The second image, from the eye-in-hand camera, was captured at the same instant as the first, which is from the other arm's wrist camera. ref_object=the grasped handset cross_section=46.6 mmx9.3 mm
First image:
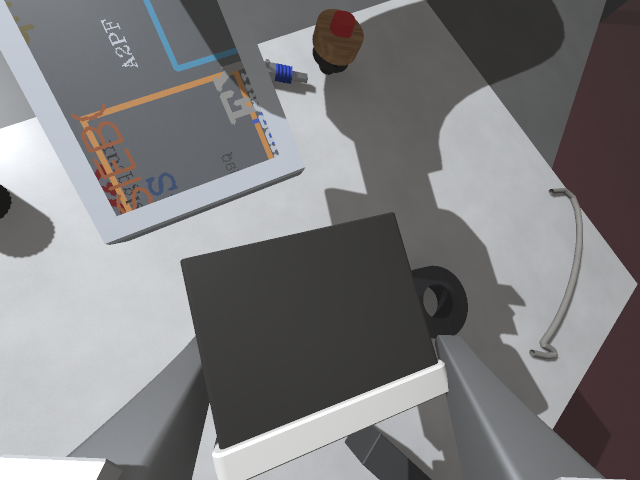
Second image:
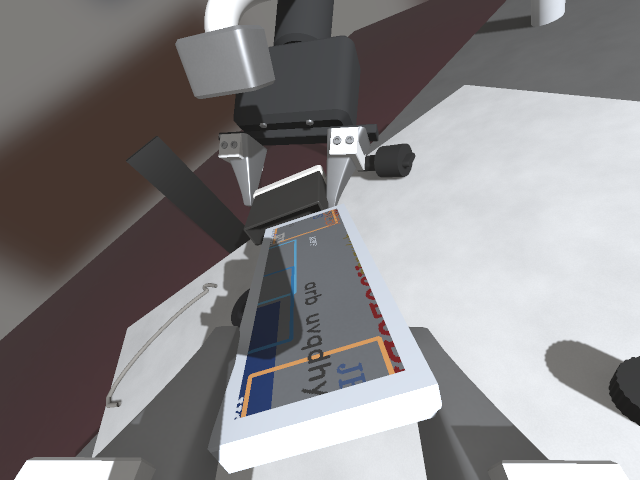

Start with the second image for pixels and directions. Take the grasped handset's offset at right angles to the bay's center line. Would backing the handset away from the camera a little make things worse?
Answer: No
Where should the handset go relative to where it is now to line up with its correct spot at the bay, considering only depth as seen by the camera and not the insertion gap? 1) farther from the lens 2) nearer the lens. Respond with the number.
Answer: 1
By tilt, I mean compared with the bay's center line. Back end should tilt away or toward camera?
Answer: away
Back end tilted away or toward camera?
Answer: toward
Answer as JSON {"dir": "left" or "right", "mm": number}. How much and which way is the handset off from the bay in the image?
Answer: {"dir": "right", "mm": 13}
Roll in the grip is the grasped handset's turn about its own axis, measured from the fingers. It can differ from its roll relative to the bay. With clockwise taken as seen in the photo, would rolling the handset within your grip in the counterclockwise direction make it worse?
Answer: Yes
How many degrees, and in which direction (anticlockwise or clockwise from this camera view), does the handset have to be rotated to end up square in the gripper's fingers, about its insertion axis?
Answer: 17.8°, clockwise
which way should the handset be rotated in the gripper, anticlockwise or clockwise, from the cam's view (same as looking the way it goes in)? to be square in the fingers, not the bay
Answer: clockwise
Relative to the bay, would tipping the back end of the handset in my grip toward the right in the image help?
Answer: No
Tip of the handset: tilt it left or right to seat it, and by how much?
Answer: Right by 2.3°
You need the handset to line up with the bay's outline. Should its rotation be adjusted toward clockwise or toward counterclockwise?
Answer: It should be adjusted toward counterclockwise.
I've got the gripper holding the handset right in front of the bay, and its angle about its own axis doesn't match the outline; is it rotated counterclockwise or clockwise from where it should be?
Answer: It's rotated 6.4° clockwise from where it should be.
